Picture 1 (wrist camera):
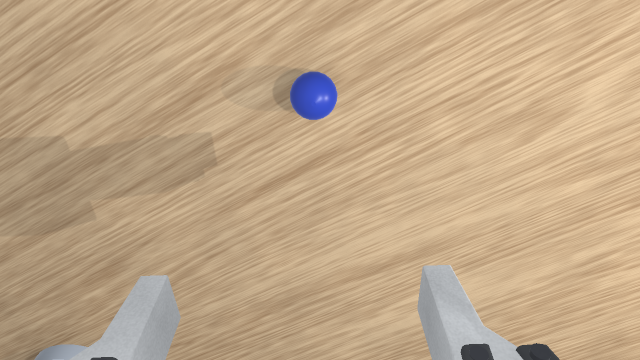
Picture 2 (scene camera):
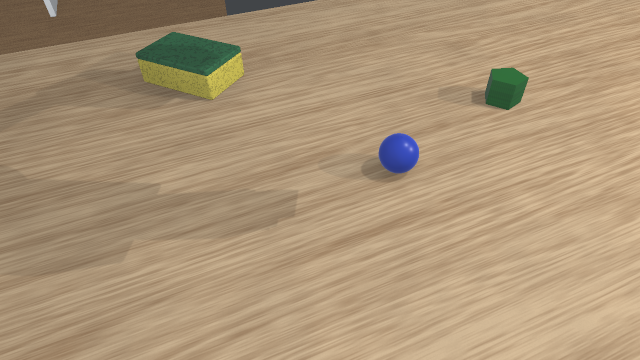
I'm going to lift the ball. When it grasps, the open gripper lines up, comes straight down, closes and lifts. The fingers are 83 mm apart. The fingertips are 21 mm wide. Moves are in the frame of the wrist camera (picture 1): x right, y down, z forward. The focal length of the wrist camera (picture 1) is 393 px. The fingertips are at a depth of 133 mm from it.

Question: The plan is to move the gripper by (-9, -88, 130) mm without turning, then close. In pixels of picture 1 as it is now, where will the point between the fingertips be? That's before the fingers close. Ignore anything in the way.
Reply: (295, 105)

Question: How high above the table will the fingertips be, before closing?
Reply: 9 mm

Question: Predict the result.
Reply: It's held firmly, and lifts cleanly.

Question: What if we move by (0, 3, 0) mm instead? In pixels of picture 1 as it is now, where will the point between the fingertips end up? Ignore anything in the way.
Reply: (297, 301)

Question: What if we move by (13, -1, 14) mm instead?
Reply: (334, 279)

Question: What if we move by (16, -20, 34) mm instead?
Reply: (338, 223)

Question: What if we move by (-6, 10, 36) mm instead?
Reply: (288, 291)

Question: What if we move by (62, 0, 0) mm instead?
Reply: (479, 293)

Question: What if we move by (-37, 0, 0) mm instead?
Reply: (188, 293)

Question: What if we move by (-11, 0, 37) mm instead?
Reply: (276, 268)
